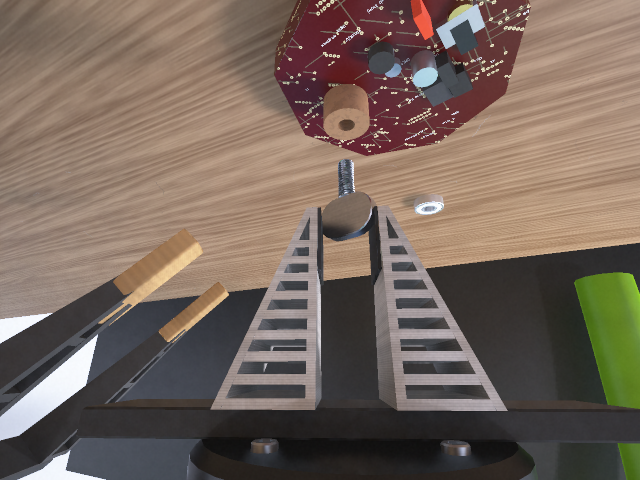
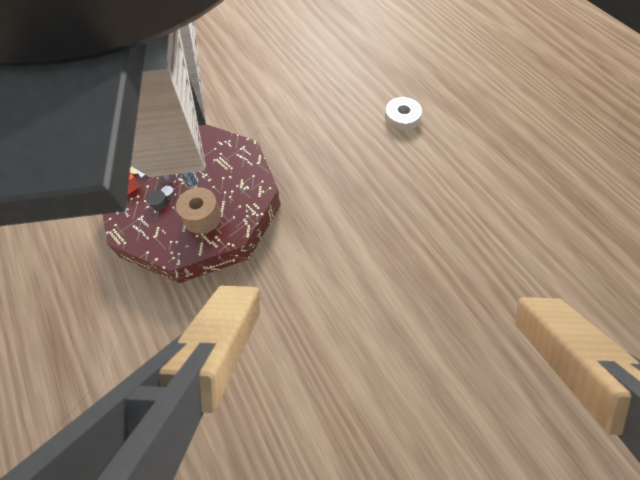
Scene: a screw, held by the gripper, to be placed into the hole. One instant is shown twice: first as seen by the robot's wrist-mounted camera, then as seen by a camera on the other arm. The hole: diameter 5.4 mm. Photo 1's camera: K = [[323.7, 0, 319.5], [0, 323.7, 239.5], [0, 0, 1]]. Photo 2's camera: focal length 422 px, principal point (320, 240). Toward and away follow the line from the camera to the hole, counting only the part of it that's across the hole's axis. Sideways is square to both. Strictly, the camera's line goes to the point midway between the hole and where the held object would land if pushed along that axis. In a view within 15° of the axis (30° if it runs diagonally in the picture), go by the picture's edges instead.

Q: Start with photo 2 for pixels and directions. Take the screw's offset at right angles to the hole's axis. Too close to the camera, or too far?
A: Too close.
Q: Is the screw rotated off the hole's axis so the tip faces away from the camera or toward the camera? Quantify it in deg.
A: 0°
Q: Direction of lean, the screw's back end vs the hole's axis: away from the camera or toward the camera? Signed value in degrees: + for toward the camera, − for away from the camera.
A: 0
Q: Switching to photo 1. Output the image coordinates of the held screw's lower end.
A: (345, 163)
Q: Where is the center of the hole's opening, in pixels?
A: (346, 125)
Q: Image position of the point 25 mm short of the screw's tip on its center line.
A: (347, 236)
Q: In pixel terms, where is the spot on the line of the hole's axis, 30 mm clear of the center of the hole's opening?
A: (349, 208)
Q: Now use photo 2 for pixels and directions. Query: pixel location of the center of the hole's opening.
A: (196, 203)
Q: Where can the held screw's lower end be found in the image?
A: (191, 182)
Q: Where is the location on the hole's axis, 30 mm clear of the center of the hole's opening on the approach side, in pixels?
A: (169, 148)
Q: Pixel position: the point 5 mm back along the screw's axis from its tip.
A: (187, 173)
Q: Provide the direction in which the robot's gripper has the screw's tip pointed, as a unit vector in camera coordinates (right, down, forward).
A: [0.02, 0.49, 0.87]
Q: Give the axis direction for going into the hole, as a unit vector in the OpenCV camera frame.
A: [0.02, 0.49, 0.87]
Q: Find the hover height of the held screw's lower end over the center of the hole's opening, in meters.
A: 0.0131 m
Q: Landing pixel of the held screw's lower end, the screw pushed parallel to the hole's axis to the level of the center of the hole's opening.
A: (201, 204)
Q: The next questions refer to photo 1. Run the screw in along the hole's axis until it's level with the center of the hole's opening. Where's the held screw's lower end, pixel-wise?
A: (344, 129)
